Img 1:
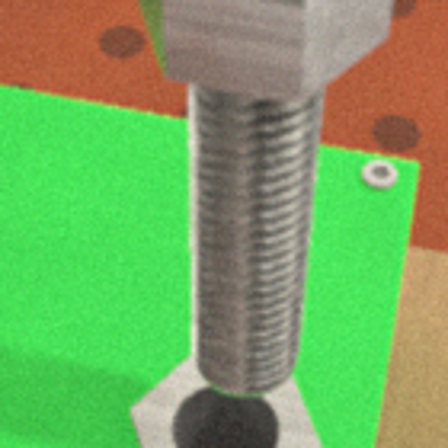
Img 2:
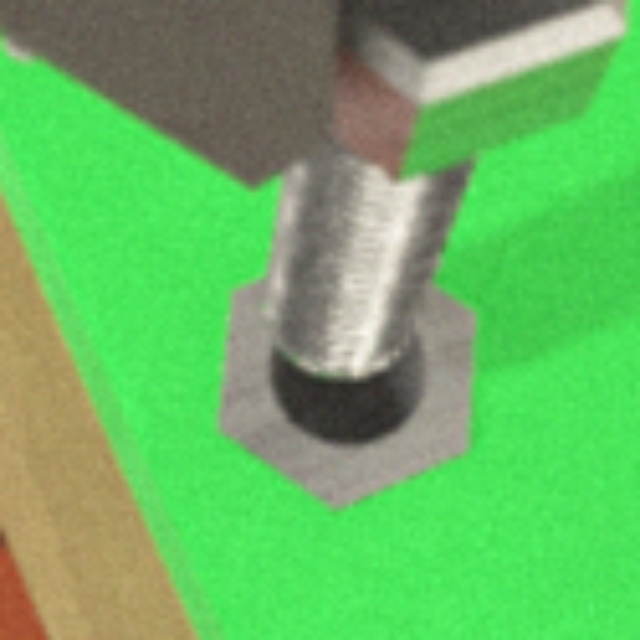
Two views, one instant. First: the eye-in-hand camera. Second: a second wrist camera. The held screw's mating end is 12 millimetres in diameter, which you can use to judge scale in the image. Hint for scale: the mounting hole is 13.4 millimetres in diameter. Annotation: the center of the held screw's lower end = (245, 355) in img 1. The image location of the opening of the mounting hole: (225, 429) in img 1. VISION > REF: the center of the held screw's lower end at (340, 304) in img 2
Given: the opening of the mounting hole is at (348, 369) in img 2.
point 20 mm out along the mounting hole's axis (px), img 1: (232, 345)
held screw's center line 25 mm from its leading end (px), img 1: (251, 213)
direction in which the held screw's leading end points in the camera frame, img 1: [-0.01, 0.74, 0.68]
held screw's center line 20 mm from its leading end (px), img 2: (366, 207)
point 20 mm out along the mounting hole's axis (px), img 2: (360, 287)
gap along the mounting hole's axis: 18.4 mm
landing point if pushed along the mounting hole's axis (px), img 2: (331, 378)
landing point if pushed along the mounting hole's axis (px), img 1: (238, 431)
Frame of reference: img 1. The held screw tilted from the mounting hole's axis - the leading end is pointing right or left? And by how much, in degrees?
right, 2 deg
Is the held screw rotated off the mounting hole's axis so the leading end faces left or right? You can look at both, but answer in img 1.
right
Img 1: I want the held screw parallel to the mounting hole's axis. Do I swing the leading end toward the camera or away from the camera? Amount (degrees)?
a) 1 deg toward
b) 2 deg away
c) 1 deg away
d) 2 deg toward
b
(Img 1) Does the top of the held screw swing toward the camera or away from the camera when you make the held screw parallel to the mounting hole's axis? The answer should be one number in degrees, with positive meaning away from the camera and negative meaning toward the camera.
-2
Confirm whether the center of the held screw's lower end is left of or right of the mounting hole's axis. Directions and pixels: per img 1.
right
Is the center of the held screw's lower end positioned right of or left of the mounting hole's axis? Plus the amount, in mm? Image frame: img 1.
right, 1.6 mm
